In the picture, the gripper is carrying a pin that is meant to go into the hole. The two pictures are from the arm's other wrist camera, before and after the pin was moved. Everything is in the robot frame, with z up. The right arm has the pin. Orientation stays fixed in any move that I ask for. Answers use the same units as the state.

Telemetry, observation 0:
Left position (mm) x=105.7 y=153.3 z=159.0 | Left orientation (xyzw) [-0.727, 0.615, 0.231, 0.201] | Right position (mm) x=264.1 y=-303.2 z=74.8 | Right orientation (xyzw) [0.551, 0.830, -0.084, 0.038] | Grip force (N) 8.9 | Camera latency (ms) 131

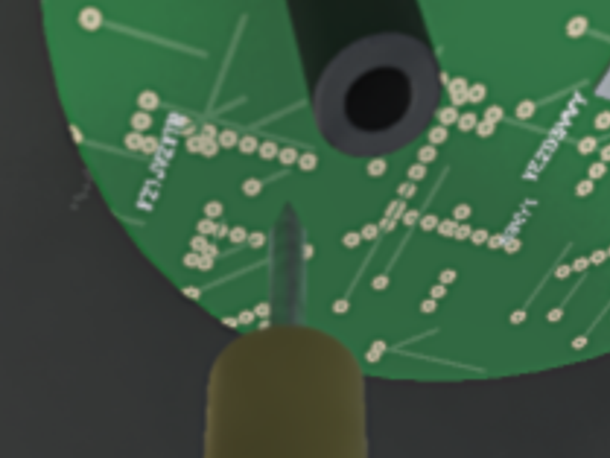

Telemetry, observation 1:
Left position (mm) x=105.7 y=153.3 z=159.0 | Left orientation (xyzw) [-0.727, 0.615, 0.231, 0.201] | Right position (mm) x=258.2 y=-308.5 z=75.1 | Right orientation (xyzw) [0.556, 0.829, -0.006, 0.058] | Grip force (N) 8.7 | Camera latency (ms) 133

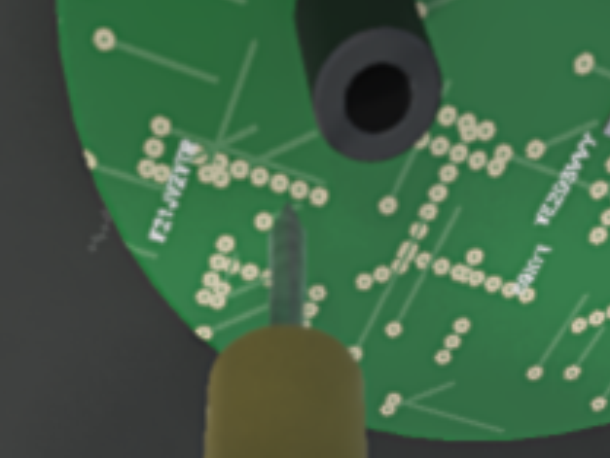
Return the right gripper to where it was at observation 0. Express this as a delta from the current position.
x=5.9 y=5.3 z=-0.3
